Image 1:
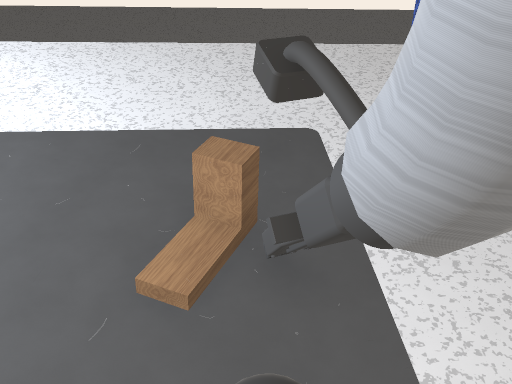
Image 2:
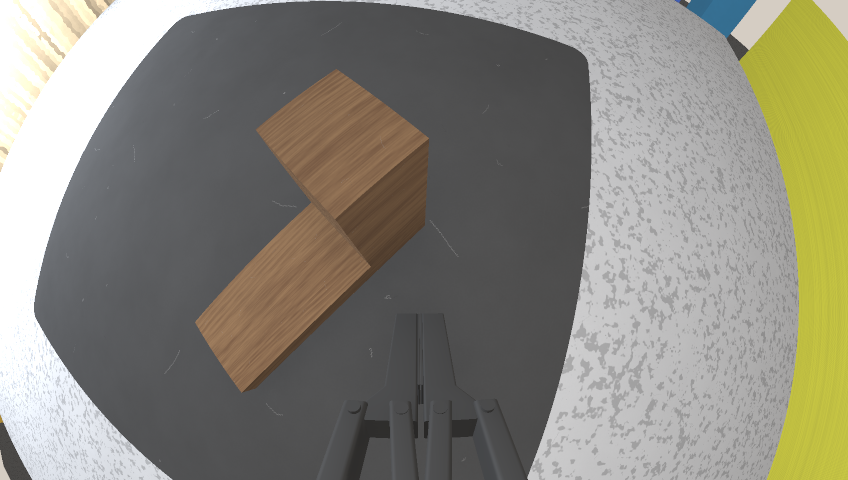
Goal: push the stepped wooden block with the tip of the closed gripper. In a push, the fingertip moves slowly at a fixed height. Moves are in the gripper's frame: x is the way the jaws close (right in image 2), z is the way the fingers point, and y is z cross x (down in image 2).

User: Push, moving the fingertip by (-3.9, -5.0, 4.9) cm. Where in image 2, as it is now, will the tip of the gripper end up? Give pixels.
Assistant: (343, 182)

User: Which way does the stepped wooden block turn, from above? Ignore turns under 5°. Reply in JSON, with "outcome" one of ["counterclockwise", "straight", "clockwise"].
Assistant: {"outcome": "counterclockwise"}
